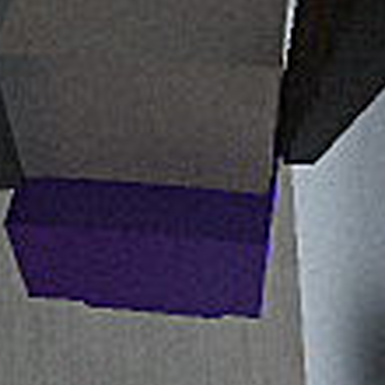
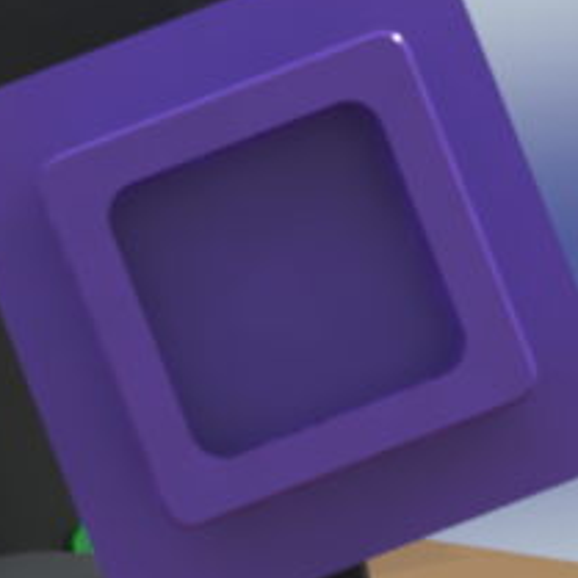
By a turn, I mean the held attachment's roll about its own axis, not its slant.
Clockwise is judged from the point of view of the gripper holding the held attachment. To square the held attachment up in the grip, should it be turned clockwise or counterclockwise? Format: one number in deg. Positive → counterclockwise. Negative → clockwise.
12.8
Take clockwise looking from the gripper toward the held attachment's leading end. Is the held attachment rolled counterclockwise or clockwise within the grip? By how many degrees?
Clockwise, 12.8°
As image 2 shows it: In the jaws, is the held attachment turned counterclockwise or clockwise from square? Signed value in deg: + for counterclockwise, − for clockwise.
12.8
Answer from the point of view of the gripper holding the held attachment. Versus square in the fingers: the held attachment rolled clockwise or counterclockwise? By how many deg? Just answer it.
Clockwise, 12.8°
